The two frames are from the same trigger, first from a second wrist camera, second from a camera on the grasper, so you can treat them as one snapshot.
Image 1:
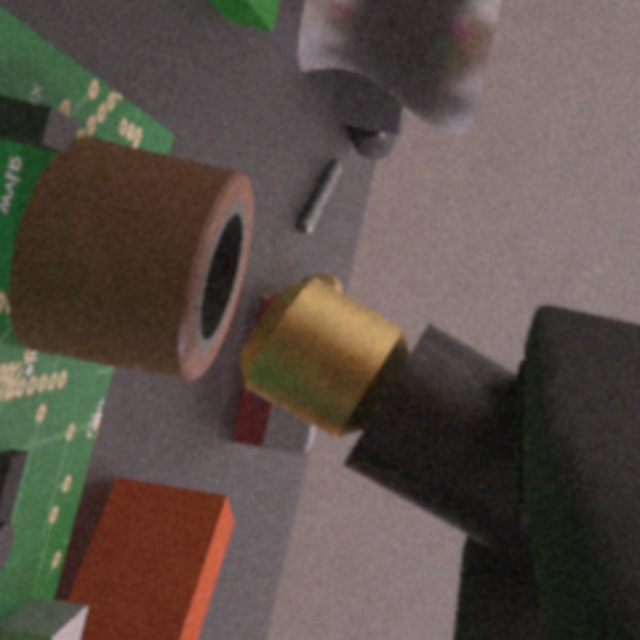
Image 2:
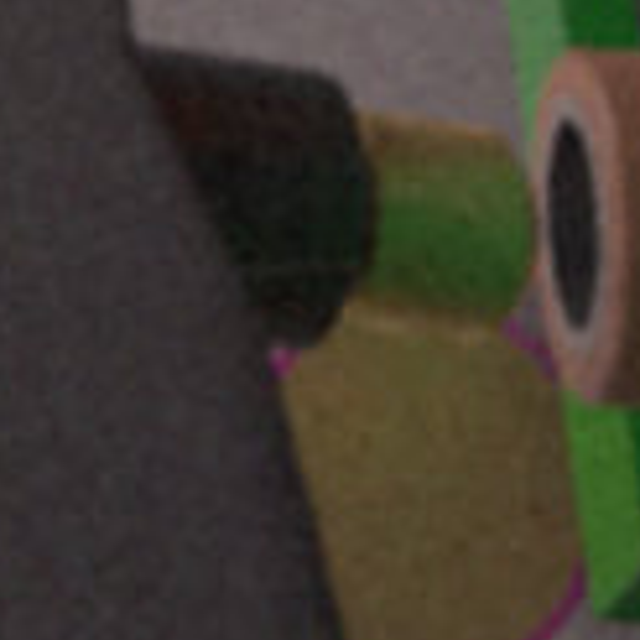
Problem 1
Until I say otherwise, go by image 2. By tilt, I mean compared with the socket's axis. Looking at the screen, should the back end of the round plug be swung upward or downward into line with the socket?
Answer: downward
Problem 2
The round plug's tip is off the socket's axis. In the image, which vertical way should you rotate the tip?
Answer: Up
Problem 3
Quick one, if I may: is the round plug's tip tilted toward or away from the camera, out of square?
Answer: Away
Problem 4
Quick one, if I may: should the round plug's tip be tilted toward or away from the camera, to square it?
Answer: Toward
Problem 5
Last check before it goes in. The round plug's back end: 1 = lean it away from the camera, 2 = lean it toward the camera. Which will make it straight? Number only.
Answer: 1
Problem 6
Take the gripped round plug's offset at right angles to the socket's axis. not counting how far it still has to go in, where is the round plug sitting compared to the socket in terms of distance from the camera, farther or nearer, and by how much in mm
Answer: nearer, 4.1 mm
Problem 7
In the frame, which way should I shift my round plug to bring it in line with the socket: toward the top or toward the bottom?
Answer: top
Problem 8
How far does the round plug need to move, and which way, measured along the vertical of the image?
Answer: 1.0 mm toward the top
